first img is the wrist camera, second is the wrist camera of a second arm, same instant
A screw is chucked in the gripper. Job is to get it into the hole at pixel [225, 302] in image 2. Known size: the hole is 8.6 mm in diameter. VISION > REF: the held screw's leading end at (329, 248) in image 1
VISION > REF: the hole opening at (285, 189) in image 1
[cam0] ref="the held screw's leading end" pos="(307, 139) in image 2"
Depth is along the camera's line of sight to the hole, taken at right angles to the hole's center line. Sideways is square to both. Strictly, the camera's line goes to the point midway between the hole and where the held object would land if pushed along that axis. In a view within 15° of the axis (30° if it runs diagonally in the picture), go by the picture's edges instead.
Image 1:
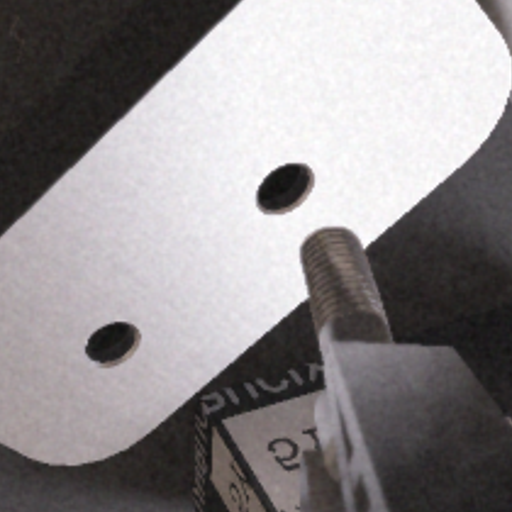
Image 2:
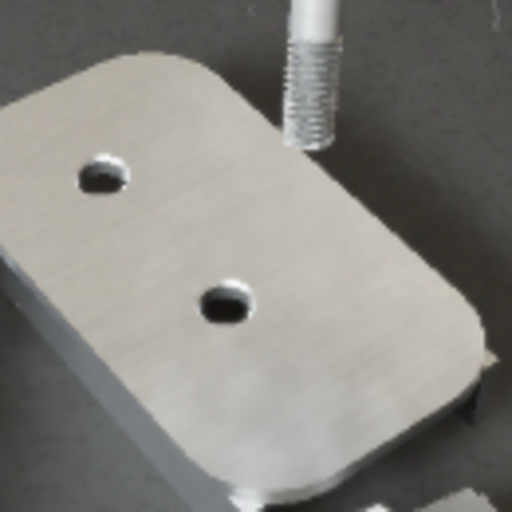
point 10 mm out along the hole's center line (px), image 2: (224, 259)
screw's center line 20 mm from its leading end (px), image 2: (318, 5)
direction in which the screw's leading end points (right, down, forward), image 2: [-0.06, 0.83, 0.55]
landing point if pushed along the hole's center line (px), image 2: (301, 263)
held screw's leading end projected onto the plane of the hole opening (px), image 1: (234, 136)
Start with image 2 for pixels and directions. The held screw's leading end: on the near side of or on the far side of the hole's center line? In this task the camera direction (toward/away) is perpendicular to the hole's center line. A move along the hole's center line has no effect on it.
far side
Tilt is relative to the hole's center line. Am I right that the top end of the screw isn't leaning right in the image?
No
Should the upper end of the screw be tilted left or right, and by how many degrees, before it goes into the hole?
Left, 3 degrees
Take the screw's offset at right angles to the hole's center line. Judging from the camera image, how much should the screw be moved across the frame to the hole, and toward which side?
12.3 mm toward the left
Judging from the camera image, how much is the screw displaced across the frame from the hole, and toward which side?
12.3 mm toward the right
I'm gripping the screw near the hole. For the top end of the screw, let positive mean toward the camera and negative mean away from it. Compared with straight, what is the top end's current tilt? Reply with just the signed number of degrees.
-20
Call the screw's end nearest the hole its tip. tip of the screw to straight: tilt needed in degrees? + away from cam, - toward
+20°
